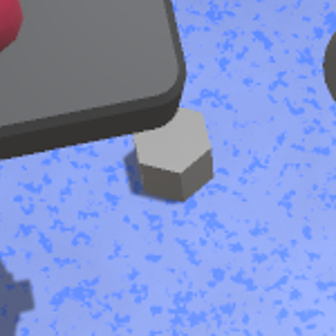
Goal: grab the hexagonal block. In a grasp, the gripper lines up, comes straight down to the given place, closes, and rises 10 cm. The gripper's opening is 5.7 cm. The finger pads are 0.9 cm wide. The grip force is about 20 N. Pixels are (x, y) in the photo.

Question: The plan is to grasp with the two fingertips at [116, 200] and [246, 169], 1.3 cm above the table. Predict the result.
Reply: It slips out as the fingers close.
